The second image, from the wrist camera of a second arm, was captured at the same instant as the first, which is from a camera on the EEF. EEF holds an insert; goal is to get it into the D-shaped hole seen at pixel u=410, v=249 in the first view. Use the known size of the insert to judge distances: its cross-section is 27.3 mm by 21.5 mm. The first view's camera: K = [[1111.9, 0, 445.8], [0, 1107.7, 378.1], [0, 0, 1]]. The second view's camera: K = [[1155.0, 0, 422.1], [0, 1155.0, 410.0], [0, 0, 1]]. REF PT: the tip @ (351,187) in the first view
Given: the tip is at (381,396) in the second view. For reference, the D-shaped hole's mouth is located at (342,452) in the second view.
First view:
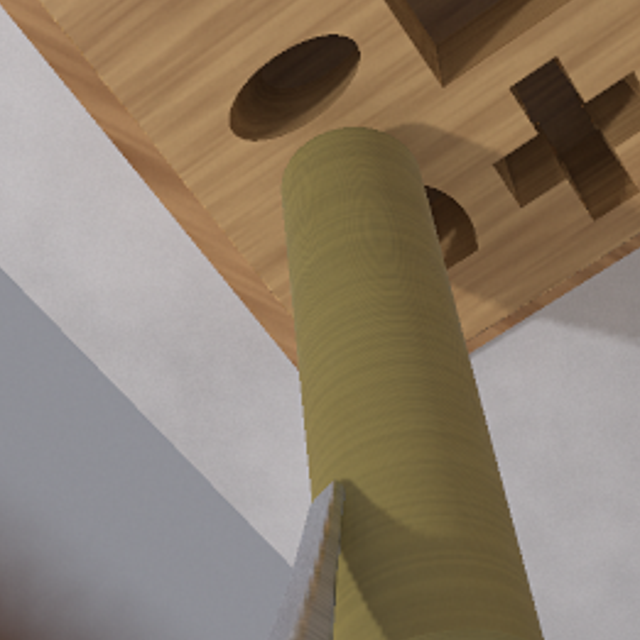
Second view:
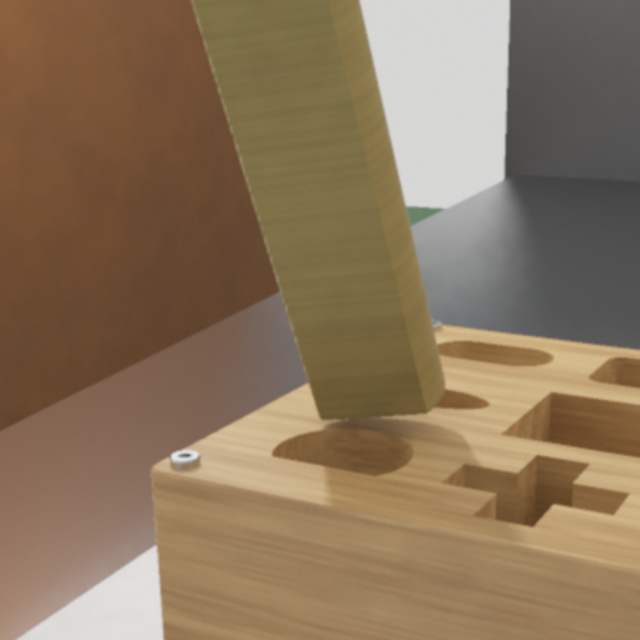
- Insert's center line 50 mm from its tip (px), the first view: (383,359)
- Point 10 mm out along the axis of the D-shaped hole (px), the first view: (410,265)
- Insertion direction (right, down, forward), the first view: [-0.03, -0.42, 0.90]
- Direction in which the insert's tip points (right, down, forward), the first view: [-0.16, -0.68, 0.71]
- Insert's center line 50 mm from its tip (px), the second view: (323,175)
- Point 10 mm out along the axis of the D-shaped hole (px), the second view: (342,404)
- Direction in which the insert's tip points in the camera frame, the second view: [0.19, 0.80, 0.57]
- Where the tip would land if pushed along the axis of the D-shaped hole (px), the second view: (381,423)
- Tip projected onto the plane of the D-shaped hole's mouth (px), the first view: (353,179)
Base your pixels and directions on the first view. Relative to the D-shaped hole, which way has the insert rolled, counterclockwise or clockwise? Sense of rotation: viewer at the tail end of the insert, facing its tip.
Counterclockwise
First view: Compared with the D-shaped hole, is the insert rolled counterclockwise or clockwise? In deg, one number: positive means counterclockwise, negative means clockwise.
+14
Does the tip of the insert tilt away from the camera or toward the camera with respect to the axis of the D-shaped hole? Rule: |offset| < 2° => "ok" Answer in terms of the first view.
Toward
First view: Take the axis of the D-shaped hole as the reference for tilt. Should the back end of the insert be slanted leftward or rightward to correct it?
It should be slanted leftward.
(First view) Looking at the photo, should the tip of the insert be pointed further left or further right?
It should be pointed further right.
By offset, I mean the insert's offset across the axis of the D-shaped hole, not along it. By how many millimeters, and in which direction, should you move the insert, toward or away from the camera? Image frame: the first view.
13.9 mm away from the camera
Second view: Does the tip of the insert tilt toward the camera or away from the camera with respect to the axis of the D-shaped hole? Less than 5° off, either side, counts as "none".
Away
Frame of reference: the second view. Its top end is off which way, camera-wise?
Toward the camera.
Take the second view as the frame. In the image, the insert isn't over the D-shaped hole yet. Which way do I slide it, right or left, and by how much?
Left, 7.8 mm
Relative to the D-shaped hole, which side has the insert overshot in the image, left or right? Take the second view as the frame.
Right
